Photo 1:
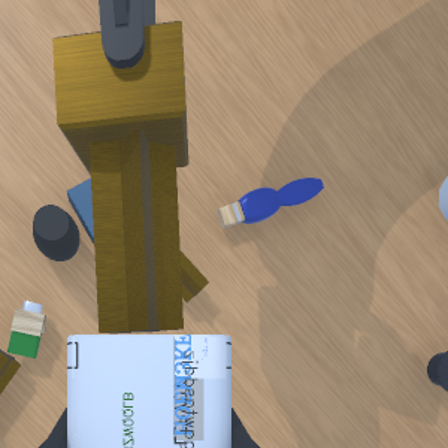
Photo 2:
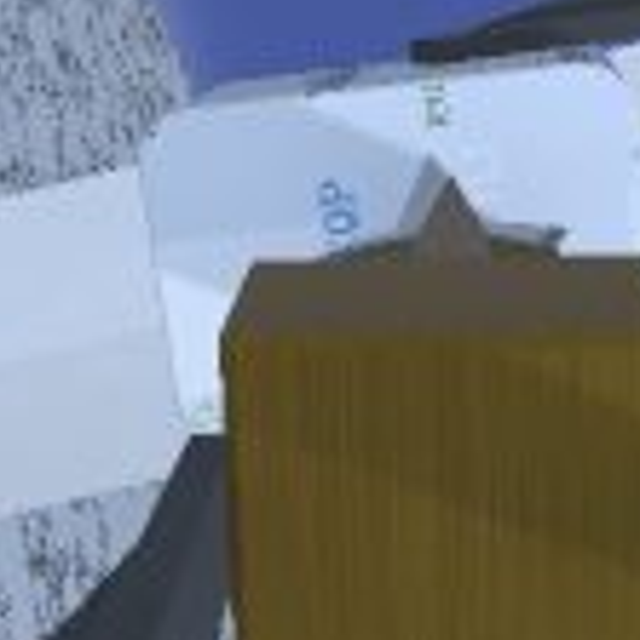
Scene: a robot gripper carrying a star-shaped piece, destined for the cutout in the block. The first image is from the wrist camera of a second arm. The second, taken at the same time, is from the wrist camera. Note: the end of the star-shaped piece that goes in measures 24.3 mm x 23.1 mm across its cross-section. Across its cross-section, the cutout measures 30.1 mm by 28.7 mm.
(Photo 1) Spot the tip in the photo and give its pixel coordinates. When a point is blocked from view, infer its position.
(139,331)
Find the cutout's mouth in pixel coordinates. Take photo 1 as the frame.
(137,339)
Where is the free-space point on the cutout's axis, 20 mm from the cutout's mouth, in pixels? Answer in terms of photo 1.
(137,271)
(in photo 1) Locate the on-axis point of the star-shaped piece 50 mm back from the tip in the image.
(131,156)
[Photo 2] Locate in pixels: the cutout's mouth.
(446,283)
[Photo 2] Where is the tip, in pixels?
(452,281)
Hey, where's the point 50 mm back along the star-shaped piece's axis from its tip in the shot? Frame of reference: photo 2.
(455,431)
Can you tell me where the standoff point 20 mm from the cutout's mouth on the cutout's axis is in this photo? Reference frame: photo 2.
(436,325)
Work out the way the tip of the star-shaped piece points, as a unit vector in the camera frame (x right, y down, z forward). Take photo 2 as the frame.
[-0.03, -0.22, 0.97]
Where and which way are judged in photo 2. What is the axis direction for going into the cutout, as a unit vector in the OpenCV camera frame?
[0.03, -0.18, 0.98]
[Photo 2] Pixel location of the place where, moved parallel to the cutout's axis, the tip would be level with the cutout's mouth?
(453,277)
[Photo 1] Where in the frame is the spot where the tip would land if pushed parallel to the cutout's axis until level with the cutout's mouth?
(139,339)
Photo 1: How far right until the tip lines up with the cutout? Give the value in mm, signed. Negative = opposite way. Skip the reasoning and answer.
-1
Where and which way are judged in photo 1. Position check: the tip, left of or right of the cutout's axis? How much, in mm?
right, 1 mm
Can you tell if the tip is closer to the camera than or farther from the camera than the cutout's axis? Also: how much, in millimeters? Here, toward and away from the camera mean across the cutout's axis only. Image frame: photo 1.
closer, 1 mm
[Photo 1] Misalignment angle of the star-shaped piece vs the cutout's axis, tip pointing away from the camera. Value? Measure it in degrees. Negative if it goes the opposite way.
3
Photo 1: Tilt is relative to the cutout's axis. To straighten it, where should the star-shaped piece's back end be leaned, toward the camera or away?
It should be leaned away from the camera.
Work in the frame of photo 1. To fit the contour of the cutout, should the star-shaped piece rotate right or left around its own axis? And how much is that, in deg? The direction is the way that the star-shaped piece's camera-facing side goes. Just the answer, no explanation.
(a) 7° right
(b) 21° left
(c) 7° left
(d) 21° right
a
